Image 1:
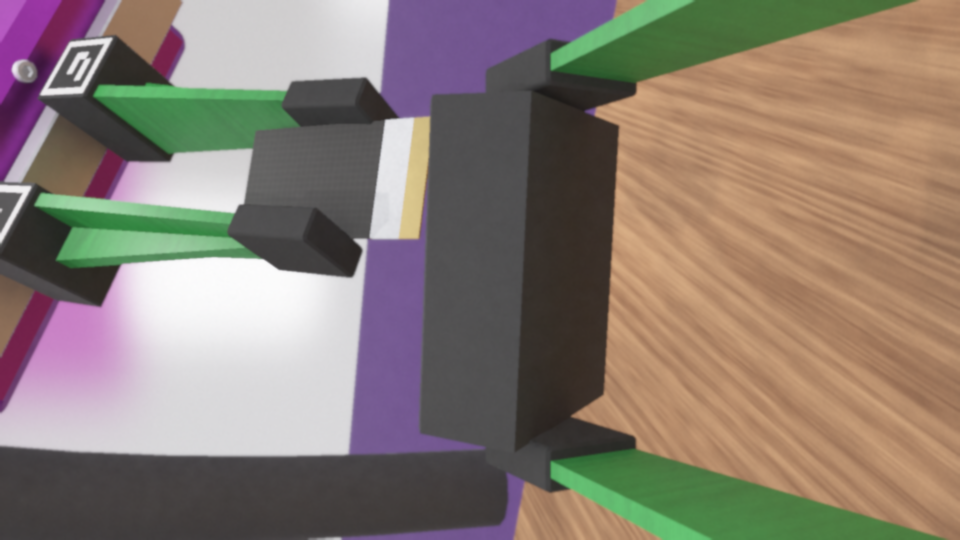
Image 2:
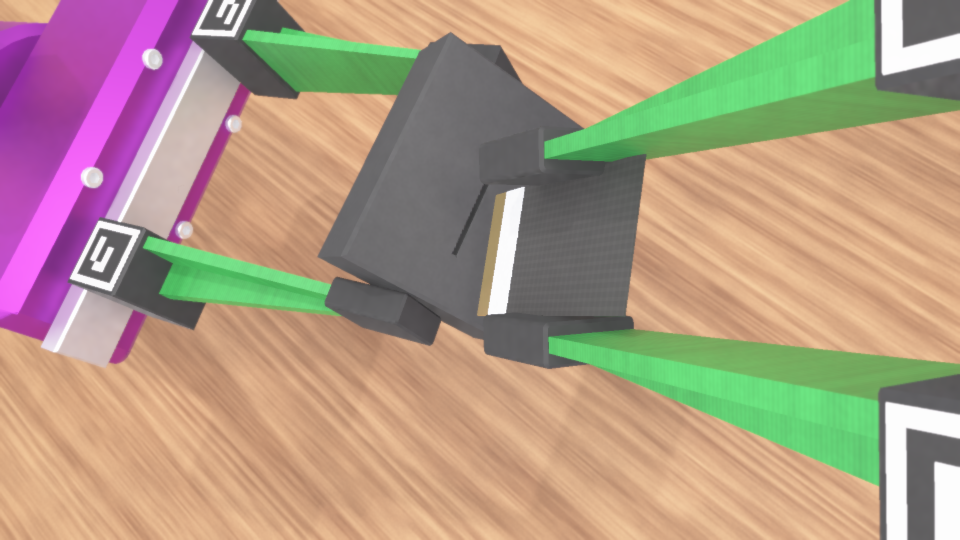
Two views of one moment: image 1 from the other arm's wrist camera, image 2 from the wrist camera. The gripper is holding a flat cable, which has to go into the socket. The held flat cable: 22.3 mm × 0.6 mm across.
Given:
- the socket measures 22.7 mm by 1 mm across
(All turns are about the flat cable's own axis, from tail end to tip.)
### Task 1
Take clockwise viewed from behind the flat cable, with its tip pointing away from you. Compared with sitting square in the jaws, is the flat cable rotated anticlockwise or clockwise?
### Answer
Clockwise
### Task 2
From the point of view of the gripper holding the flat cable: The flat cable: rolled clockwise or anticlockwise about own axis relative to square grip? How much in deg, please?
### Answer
Clockwise, 14°
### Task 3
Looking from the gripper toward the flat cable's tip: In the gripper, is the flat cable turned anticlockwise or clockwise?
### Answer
Clockwise
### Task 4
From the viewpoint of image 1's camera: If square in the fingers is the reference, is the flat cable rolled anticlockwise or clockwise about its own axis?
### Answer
Anticlockwise
